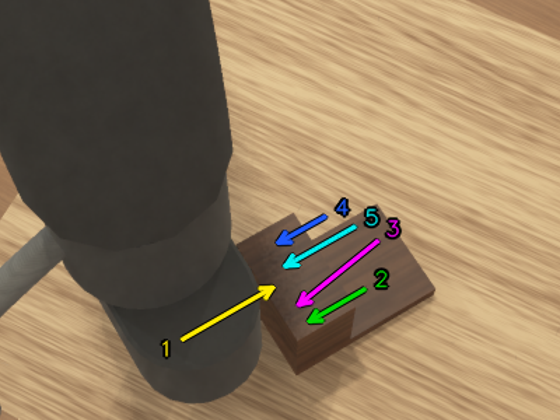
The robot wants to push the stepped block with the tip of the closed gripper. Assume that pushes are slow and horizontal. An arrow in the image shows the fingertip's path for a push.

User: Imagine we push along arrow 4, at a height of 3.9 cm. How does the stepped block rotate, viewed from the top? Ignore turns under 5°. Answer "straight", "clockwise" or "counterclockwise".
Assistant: counterclockwise
